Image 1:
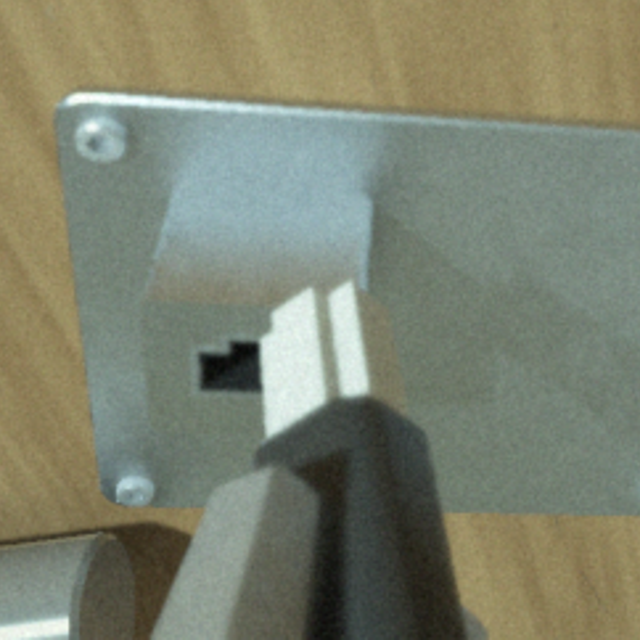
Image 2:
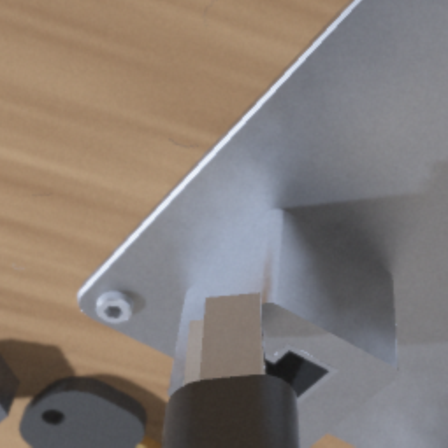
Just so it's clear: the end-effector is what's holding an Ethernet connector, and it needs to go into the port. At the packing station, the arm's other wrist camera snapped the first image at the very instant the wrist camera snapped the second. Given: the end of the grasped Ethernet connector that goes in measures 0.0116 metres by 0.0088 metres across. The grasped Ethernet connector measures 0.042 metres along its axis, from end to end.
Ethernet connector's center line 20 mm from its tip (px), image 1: [347, 496]
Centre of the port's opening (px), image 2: [282, 383]
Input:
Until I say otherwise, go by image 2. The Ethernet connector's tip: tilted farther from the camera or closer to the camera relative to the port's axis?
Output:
Farther
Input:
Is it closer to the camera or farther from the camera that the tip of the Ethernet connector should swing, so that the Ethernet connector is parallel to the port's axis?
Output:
Closer
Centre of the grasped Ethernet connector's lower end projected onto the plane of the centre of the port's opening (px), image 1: [328, 299]
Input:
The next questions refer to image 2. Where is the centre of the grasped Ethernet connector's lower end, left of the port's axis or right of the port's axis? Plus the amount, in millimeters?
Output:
6.6 mm left
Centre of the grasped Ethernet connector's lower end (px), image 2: [236, 331]
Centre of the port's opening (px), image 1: [253, 373]
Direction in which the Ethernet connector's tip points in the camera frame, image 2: [-0.12, -0.38, 0.92]
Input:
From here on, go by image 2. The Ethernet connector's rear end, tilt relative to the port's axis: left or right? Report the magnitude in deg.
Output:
4° right
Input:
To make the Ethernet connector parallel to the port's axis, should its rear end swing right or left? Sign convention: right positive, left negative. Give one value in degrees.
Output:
-4
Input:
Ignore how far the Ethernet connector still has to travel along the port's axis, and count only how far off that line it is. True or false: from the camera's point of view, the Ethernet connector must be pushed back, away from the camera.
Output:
True
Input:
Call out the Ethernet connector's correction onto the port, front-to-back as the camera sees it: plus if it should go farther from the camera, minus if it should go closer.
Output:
+13.5 mm
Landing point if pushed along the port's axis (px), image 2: [238, 311]
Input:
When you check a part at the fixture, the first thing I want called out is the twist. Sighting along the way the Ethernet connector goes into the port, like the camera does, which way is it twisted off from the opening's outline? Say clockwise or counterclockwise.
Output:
counterclockwise
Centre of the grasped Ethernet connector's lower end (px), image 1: [325, 323]
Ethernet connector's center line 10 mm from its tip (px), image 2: [234, 389]
